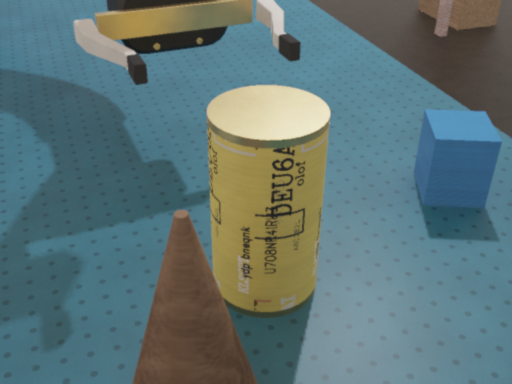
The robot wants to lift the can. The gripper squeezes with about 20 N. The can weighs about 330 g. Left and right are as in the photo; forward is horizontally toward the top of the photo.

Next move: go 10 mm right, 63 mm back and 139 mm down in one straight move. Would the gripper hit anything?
Yes
